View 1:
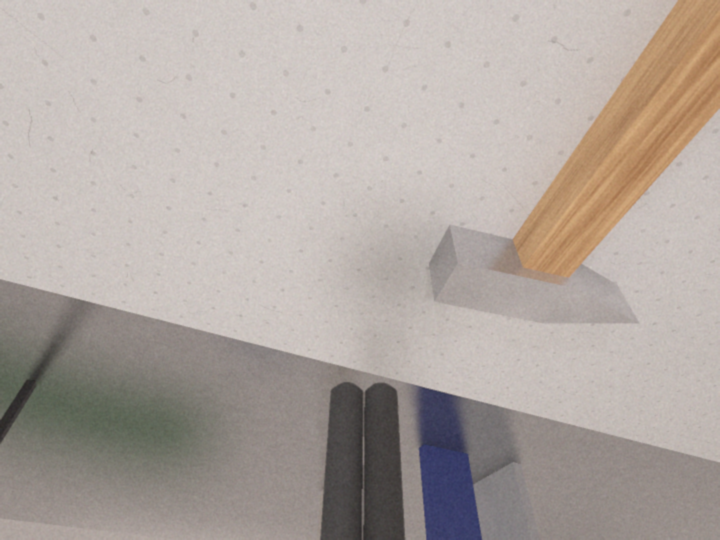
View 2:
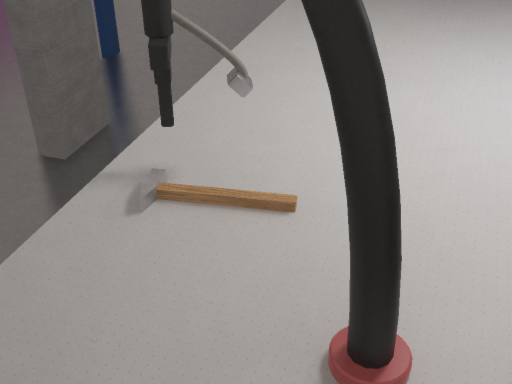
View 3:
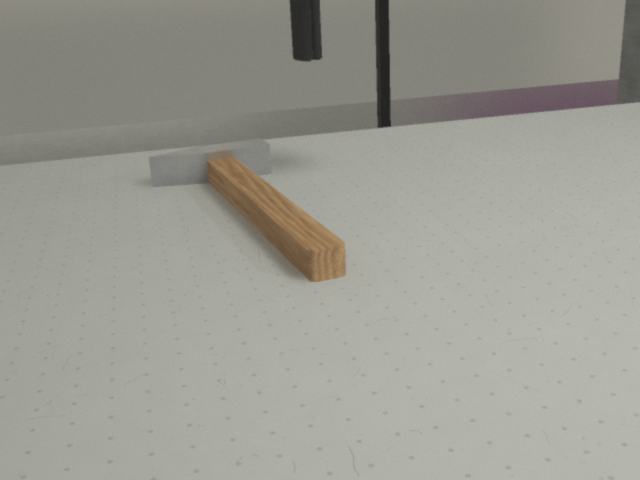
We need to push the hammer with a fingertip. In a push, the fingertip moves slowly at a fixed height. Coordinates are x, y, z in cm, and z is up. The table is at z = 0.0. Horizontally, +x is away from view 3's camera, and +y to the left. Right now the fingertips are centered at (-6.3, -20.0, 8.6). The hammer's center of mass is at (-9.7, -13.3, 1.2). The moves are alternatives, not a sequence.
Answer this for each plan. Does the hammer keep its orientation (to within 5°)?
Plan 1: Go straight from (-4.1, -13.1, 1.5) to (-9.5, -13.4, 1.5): Yes.
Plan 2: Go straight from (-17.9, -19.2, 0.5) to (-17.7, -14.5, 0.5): No.
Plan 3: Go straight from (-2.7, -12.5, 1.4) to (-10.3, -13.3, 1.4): Yes.
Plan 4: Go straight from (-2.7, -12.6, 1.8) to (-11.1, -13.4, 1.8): Yes.
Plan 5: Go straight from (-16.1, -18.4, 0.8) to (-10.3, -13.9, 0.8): No.
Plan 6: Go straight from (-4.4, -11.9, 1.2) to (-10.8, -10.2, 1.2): No.
